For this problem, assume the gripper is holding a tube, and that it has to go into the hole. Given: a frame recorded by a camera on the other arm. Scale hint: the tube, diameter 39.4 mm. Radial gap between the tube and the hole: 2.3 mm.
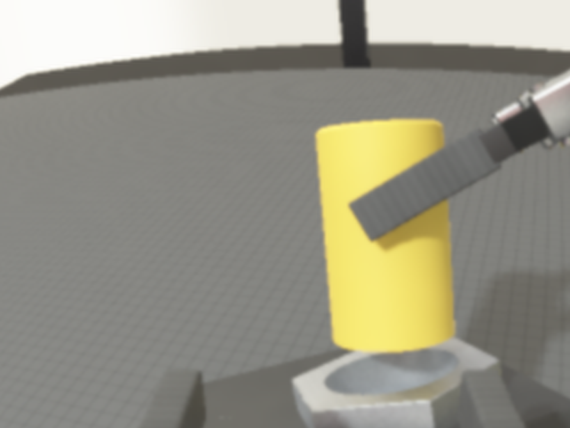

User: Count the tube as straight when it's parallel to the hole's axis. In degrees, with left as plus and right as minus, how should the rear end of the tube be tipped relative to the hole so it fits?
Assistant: +6°
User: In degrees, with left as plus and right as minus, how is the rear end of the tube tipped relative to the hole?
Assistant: -6°
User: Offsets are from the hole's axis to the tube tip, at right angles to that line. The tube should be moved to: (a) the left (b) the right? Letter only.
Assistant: a
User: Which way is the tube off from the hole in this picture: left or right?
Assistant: right
